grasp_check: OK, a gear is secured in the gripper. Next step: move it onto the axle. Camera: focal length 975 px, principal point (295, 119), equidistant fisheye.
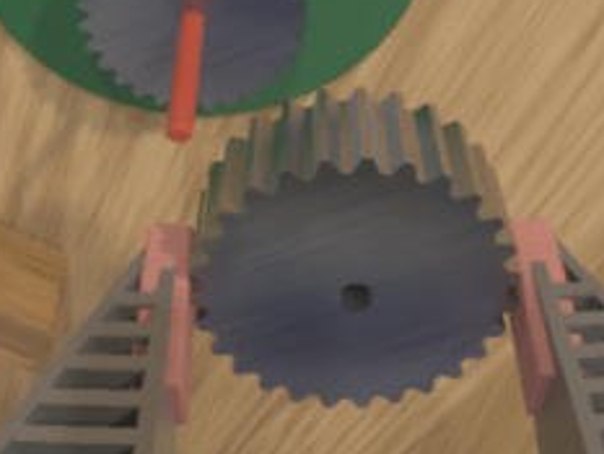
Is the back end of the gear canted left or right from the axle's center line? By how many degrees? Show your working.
Leading end at (350, 218)
10 mm back along its center line: (353, 258)
If it were straight, that would be at (354, 265)
The difference has a component of 1.8 px left
At about 6.44 px/mm, that's 1.8 / 6.44 = 0.3 mm
Its back end leans asin(0.3 / 10) = 2° that way, so its leading end points right
So: left, 2°
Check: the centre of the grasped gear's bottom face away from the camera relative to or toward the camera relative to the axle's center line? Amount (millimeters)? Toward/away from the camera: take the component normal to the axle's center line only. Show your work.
Leading end at (350, 218), axle at (179, 135)
Gap along the axis ≈ 24.5 mm
Pushed straight on, it lands at (343, 120)
Its miss has a component of 18.9 px toward the camera
Scale that way ≈ 4.15 px/mm
Offset = 18.9 / 4.15 = 4.6 mm
So: toward, 4.6 mm
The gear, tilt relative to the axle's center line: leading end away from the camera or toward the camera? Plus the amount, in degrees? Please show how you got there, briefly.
If it were straight, the gear would be seen about 47° from end-on
It's seen about 37° from end-on
Its back end leans 47 - 37 = 10° toward the camera, so its leading end points away from the camera
So: away, 10°
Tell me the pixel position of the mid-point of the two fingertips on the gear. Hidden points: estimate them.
(350, 245)
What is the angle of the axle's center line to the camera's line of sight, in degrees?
42°
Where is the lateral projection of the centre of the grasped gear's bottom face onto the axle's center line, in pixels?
(168, 234)
